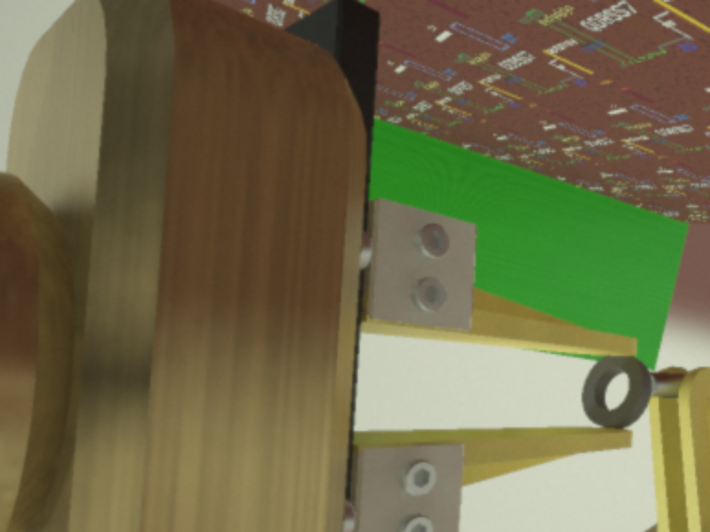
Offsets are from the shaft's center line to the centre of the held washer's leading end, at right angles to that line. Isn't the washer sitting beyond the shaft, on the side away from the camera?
No

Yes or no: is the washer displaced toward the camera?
Yes

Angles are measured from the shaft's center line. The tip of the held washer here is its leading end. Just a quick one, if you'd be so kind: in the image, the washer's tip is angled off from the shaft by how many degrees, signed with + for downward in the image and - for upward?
+14°

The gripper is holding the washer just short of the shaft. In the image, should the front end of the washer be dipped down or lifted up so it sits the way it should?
up

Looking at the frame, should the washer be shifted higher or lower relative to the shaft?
Higher

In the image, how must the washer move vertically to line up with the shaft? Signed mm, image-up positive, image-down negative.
+2.5 mm

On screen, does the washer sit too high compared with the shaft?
No
